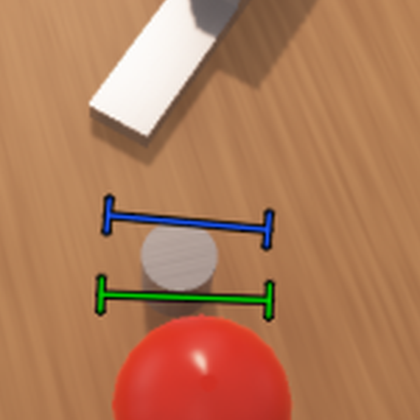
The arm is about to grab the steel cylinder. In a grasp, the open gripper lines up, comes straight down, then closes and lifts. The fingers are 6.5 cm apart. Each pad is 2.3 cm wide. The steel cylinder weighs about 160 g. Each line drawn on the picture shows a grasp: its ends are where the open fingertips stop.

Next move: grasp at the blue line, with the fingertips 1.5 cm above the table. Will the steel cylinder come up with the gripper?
No.
